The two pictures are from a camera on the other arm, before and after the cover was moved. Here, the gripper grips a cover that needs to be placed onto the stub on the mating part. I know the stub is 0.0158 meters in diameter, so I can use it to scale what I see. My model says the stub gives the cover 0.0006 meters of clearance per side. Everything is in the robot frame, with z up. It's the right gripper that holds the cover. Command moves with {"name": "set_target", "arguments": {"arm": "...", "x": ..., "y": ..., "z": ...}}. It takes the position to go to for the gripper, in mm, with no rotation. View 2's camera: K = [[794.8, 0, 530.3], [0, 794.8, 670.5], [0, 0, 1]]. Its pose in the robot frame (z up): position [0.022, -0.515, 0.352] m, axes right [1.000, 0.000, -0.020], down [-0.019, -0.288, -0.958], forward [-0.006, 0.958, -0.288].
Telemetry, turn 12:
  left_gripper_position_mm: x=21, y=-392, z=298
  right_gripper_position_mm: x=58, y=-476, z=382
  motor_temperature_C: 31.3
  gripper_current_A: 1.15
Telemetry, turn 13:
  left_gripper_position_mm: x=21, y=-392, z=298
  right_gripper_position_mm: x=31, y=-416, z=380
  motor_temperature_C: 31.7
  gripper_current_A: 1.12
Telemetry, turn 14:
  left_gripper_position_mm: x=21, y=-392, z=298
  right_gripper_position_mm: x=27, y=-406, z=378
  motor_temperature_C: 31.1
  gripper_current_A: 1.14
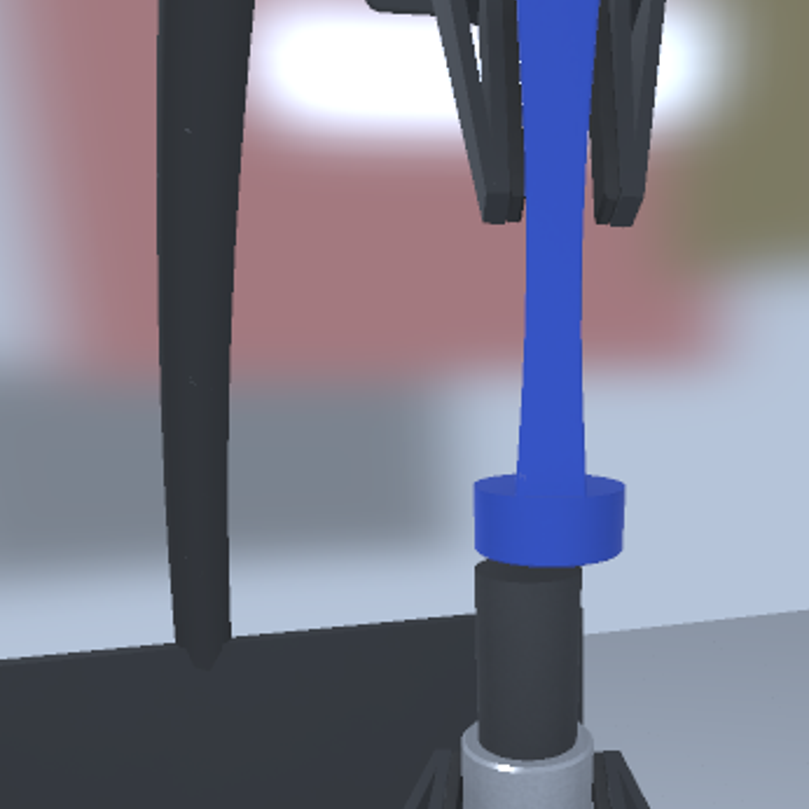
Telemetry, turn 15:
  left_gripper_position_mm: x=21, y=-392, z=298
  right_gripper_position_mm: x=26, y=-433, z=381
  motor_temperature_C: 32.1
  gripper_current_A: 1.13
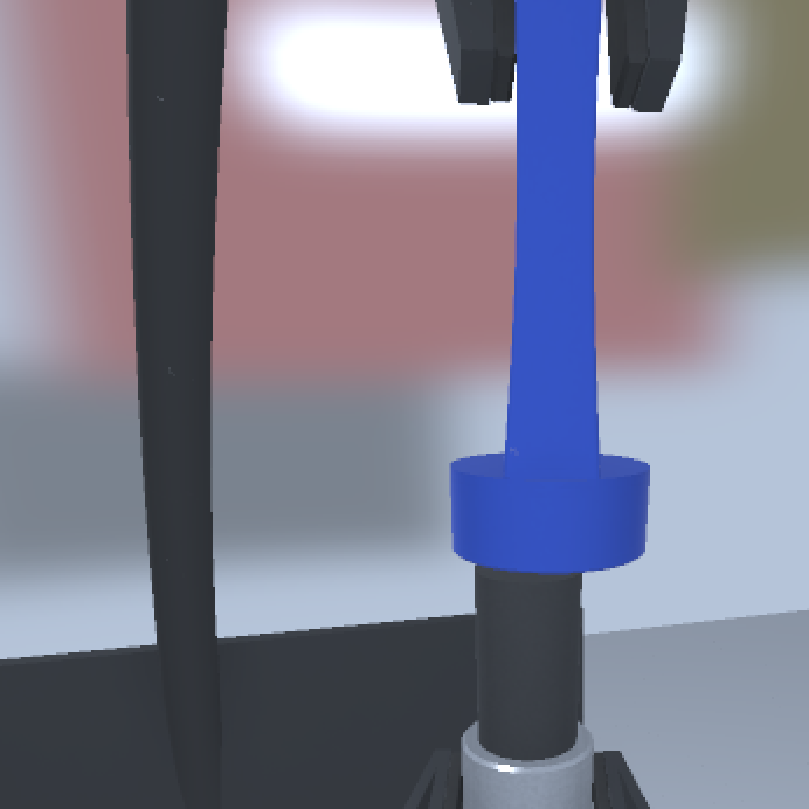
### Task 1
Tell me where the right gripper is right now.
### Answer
x=26, y=-433, z=381

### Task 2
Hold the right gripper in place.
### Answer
{"name": "set_target", "arguments": {"arm": "right", "x": 26, "y": -433, "z": 381}}

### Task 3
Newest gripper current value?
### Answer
1.13 A
